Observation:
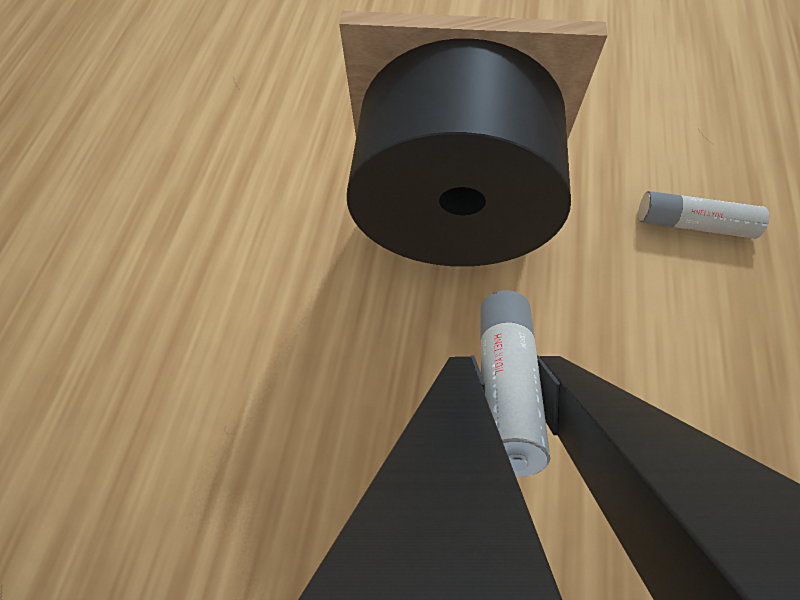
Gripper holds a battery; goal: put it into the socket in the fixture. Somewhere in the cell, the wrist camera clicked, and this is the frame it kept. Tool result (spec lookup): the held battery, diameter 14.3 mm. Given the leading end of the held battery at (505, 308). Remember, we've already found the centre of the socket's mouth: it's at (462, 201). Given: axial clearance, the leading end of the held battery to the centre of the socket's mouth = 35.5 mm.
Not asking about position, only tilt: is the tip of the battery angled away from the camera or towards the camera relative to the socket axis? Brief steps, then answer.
If it were straight, the battery would be seen about 65° from end-on
It's seen about 40° from end-on
Its tail end leans 65 - 40 = 25° towards the camera, so its tip points away from the camera
Answer: away

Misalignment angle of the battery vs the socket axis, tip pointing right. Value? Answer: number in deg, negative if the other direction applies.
-2

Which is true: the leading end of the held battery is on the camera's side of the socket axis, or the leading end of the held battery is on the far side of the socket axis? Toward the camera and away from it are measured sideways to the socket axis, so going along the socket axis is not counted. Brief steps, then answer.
Tip at (505, 308), socket at (462, 201)
Gap along the axis ≈ 35.5 mm
Pushed straight in, it lands at (505, 208)
Its miss has a component of 6.8 px away from the camera
Scale that way ≈ 1.87 px/mm
Offset = 6.8 / 1.87 = 3.6 mm
Answer: far side

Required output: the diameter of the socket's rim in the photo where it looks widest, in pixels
47 px

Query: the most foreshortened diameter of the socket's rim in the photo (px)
28 px

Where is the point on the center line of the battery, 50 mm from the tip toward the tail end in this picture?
(516, 460)

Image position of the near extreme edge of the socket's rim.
(461, 187)

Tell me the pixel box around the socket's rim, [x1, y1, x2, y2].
[439, 187, 485, 215]

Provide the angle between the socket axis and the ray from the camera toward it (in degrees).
53°

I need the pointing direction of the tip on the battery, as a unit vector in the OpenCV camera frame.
[0.11, -0.62, 0.78]

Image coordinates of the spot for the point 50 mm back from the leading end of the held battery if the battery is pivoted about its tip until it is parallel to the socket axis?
(504, 492)

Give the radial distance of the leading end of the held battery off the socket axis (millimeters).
14.2 mm
